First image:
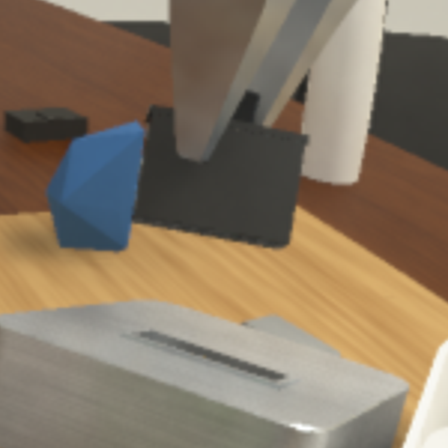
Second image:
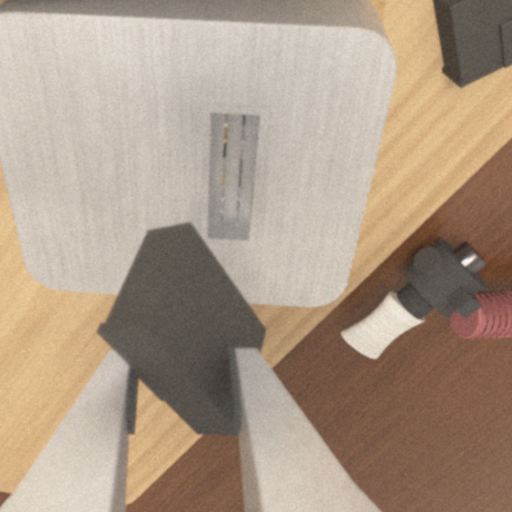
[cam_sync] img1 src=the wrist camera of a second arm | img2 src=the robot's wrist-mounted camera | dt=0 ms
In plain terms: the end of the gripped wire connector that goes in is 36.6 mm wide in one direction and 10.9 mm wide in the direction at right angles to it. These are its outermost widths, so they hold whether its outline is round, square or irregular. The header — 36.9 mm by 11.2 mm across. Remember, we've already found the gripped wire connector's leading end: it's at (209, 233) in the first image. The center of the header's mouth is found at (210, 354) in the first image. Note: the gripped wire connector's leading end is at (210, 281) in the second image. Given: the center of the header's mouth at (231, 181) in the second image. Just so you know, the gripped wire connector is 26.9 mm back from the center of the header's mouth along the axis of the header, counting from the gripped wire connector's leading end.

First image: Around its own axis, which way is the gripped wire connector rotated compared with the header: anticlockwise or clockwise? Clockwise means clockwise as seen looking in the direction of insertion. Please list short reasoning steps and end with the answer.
Across its leading end, its midline runs from (132, 219) to (284, 247)
Matched to the header, that would run from (139, 226) to (283, 241)
So it's rolled about 29° anticlockwise
=> anticlockwise

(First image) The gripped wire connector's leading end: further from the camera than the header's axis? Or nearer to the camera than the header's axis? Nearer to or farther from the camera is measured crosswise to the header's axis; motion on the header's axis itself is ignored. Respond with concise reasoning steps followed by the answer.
The first image: leading end at (209, 233), header at (210, 354)
The second image: leading end at (210, 281), header at (231, 181)
Let g be the gap along the axis, d the offset away from the first image's camera, and s the offset to the right in the first image
s ≈ -7.1 mm
In the first image it looks 27.6 mm out along the axis: 0.98 g + 0.19 d = 27.6
In the second image it looks -2.9 mm across the axis (right is positive): -0.92 d - 0.38 s = -2.9
Solving: g = 27.0 mm, d = 6.1 mm
=> further

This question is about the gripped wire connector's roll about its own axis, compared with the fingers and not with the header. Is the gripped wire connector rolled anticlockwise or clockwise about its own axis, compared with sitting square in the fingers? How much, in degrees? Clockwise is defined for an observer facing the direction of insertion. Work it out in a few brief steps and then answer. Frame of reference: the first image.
Across its leading end, its midline runs from (132, 219) to (284, 247)
Square in the fingers, that would run from (140, 227) to (282, 240)
So it's rolled about 31° anticlockwise
=> 31° anticlockwise

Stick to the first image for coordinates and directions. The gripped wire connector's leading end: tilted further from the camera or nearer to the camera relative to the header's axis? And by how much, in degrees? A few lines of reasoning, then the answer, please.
If it were straight, the gripped wire connector would be seen about 85° from end-on
It's seen about 99° from end-on
Its rear end leans 99 - 85 = 14° further from the camera, so its leading end points nearer to the camera
=> 14° nearer

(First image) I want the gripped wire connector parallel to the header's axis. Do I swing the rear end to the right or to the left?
right

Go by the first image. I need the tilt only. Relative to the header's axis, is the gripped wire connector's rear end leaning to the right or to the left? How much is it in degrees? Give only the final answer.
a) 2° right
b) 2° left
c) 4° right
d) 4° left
d

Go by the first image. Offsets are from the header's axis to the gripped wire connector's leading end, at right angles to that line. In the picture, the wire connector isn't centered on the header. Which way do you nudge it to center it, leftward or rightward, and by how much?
Rightward, 7.1 mm

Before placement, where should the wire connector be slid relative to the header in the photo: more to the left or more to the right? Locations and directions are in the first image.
It should be slid more to the right.

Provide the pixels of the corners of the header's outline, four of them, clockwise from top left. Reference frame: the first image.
(131, 333), (152, 330), (290, 376), (274, 381)

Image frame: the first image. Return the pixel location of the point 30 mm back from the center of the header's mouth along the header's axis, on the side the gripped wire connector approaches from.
(241, 230)

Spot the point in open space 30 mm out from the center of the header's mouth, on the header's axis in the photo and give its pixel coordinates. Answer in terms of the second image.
(225, 261)

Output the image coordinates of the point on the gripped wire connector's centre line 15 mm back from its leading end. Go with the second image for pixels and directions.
(191, 337)

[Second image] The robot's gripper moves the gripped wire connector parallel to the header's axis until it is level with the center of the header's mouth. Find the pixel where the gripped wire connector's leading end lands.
(217, 209)

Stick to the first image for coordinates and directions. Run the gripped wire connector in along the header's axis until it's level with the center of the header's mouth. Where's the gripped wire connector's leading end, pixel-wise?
(182, 342)
